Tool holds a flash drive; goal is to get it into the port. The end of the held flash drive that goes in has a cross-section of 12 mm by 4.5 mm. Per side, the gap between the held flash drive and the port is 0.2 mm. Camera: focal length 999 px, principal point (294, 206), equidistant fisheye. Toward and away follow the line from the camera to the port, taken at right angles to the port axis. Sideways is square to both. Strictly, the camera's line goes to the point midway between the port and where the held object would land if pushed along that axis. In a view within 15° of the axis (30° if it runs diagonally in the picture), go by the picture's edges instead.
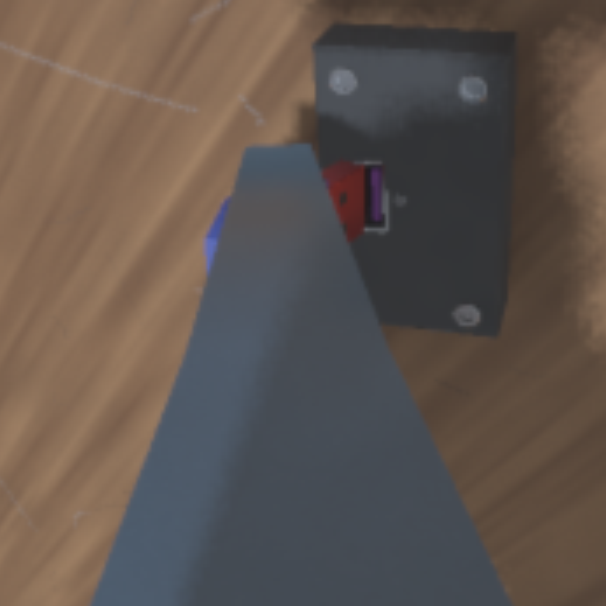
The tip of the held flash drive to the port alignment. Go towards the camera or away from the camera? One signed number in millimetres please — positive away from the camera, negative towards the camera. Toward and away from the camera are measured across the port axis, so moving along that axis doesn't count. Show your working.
Tip at (353, 196), port at (370, 197)
Gap along the axis ≈ 10.9 mm
Pushed straight in, it lands at (370, 167)
Its miss has a component of 25.5 px towards the camera
Scale that way ≈ 5.1 px/mm
Offset = 25.5 / 5.1 = 5.0 mm
Answer: 5.0
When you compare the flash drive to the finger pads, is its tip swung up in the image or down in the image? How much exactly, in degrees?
Can't tell exactly from this view: probably between 17 degrees up and 20 degrees down. A closer look or another angle would help.
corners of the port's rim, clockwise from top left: (354, 162), (383, 165), (384, 230), (357, 227)
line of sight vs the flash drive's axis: 43 degrees
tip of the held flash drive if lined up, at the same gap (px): (353, 226)
